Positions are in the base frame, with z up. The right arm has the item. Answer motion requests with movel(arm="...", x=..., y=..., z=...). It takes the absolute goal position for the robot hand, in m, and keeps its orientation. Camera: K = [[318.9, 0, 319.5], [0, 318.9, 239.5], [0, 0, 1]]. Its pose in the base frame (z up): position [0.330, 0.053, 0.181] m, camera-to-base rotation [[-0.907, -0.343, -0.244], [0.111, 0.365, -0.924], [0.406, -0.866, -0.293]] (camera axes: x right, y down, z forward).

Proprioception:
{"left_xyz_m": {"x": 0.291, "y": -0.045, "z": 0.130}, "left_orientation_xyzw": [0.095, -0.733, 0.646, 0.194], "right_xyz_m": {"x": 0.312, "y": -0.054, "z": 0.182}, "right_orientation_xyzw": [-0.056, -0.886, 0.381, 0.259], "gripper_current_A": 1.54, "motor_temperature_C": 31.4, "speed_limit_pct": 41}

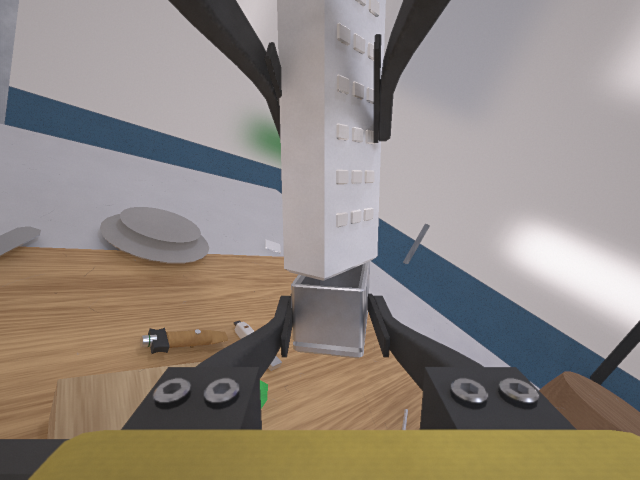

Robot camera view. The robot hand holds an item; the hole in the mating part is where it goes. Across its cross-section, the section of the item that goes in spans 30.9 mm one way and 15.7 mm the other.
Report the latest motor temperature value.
31.4 C
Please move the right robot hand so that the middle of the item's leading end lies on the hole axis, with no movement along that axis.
movel(arm="right", x=0.310, y=-0.061, z=0.182)
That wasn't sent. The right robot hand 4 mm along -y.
movel(arm="right", x=0.312, y=-0.058, z=0.182)
